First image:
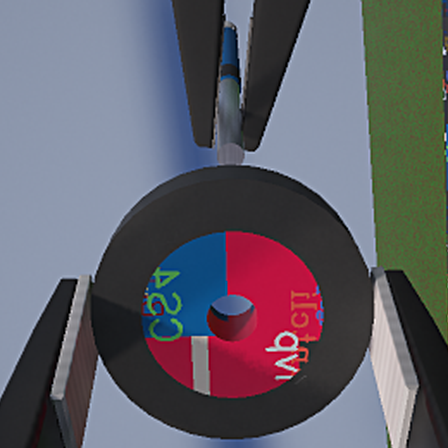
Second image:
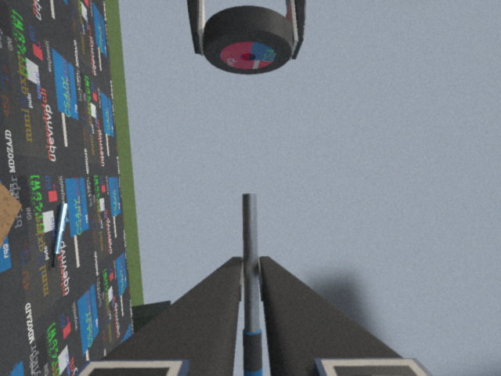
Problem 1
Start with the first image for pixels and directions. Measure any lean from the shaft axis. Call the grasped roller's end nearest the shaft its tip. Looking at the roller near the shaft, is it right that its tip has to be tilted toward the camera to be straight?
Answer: Yes
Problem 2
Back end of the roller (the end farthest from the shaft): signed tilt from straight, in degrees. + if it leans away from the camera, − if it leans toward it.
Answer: -9°
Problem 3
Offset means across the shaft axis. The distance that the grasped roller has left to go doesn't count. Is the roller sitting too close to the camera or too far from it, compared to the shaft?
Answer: Too close
